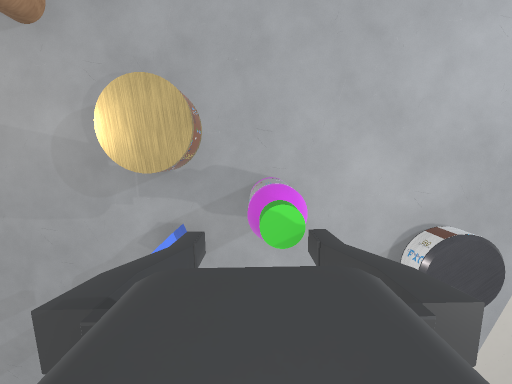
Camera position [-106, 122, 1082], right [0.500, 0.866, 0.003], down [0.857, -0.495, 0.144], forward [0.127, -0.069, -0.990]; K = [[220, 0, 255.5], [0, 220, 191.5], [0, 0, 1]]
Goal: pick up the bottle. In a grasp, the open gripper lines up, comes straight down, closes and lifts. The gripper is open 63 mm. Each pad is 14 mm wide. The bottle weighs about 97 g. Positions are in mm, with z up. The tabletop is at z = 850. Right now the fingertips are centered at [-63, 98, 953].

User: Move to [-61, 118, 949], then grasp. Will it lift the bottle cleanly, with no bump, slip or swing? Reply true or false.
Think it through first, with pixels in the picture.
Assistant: Open fingertips: [235, 226] and [335, 224]
Their height above the table: 99 mm
Way in: clear.
The fingers overlap it by 4 mm from their tips.
Width at the pads: 27 mm
Once gripped, the pads press on it head-on.
Weight: about 97 g
Center of mass: [274, 207], 1 mm horizontally from the middle of where it's gripped
The pads can hold that.
Answer: true

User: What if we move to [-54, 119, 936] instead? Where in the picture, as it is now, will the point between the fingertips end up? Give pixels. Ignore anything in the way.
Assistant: [289, 227]

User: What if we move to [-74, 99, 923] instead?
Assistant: [249, 212]

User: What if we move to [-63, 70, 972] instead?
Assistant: [211, 279]

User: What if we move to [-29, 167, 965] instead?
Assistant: [393, 239]

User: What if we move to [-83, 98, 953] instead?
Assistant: [240, 213]

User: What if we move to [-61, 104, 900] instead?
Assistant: [263, 216]

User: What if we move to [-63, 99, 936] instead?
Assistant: [257, 231]

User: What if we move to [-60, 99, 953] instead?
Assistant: [259, 245]
